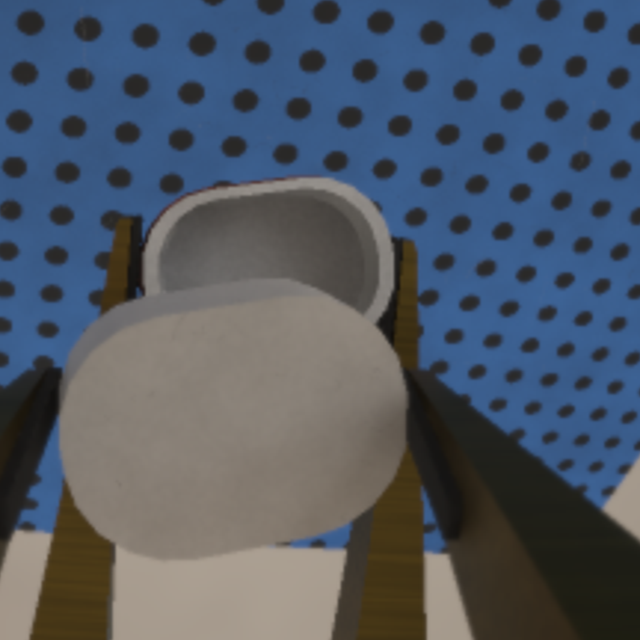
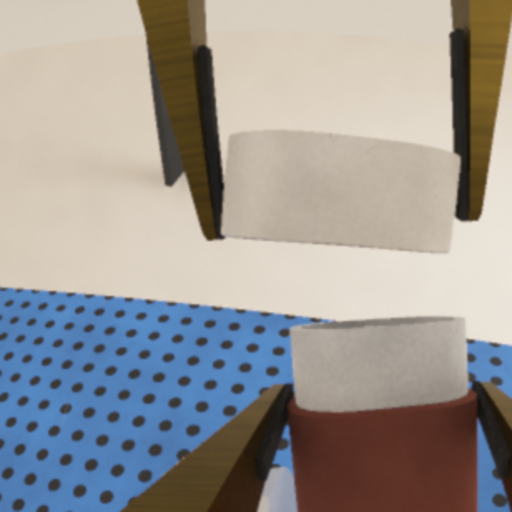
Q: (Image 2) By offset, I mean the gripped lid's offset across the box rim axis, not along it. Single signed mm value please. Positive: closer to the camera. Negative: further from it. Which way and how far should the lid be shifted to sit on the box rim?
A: -15.1
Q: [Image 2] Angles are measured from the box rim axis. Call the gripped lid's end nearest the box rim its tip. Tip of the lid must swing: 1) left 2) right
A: 2
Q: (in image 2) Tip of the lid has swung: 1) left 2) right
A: 1
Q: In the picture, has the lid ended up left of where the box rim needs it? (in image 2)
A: Yes
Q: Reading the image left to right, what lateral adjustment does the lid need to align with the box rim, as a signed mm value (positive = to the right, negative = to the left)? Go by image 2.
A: +6.4 mm
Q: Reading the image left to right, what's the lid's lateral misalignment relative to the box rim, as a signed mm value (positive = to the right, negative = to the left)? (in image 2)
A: -6.4 mm
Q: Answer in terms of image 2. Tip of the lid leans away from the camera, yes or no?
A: Yes
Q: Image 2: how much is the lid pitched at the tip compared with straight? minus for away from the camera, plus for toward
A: -7°
